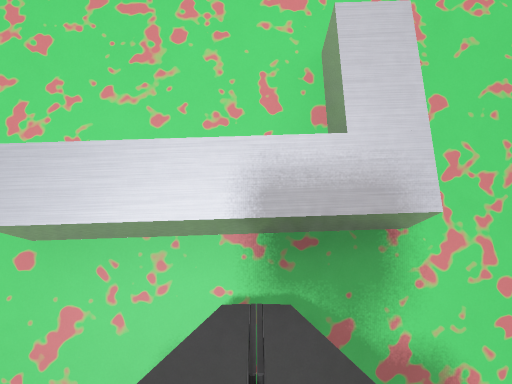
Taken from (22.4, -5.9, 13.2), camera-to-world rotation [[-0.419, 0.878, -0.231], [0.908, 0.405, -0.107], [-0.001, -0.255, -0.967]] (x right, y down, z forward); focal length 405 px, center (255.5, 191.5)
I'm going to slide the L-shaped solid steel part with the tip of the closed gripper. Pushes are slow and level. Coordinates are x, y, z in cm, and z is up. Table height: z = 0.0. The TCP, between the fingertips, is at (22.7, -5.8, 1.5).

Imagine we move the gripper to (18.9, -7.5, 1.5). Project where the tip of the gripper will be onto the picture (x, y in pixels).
(258, 166)

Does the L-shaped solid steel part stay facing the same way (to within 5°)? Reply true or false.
true

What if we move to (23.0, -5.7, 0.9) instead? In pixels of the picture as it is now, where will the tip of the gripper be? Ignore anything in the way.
(256, 320)
